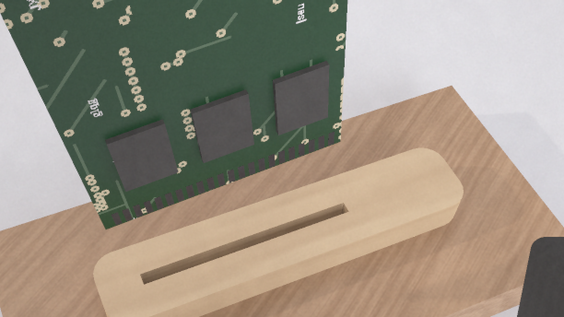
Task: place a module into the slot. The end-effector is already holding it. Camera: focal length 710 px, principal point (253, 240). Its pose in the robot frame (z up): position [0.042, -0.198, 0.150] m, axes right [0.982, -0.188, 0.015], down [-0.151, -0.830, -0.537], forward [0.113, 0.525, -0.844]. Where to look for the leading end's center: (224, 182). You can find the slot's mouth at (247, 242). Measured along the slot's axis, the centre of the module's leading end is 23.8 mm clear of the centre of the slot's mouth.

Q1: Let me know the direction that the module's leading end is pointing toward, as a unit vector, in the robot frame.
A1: [0.09, 0.02, -1.00]
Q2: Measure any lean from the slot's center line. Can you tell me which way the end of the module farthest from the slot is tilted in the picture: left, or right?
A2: Left
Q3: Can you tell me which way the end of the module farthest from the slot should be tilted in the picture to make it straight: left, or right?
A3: Right
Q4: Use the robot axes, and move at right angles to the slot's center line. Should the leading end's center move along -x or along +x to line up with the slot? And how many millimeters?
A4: +x, 4.7 mm
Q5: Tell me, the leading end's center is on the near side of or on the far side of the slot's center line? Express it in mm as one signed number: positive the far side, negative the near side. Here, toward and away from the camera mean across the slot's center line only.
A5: -1.9
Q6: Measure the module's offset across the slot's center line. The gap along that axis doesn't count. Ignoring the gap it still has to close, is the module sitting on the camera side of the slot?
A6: Yes
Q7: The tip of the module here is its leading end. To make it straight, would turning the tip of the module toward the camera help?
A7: Yes
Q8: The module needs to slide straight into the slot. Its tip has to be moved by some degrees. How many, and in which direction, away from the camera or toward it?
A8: 2.0 degrees, toward the camera.
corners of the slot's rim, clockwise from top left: (139, 274), (343, 202), (348, 211), (143, 284)
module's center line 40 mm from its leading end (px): (192, 13)
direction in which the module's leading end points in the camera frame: [0.07, 0.50, 0.86]
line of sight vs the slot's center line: 32.4°
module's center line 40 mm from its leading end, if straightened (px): (218, 6)
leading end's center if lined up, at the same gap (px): (248, 173)
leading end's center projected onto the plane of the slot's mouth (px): (226, 249)
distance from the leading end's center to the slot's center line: 4.9 mm
